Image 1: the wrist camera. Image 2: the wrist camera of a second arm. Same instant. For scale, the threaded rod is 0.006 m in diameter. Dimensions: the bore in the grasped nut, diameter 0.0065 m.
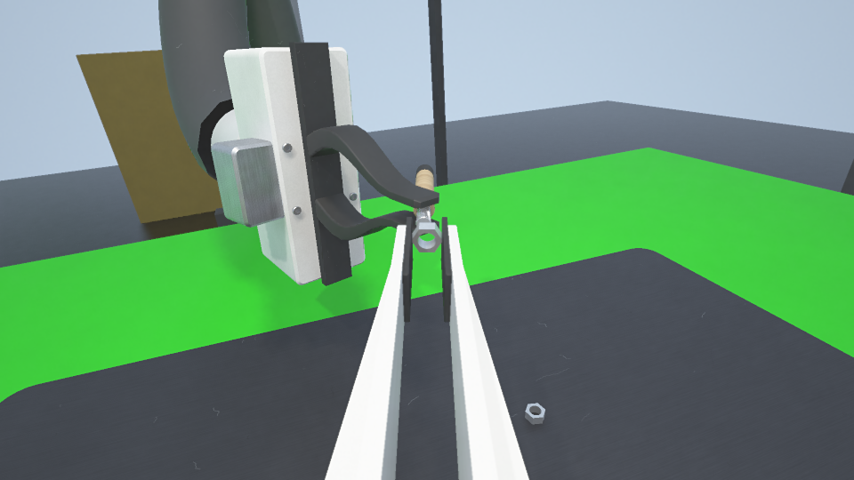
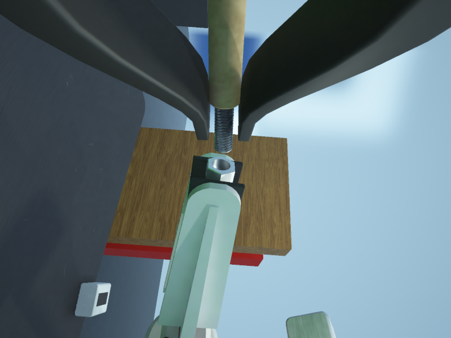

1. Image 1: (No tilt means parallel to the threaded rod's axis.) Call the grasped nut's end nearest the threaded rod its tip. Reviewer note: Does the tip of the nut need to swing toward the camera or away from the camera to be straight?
The tip needs to swing 8.0° away from the camera.

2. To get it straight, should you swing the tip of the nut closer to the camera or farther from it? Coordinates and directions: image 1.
farther

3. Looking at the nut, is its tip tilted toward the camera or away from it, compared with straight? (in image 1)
toward

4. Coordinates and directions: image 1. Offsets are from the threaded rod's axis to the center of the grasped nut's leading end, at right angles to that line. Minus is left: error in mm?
1.5 mm
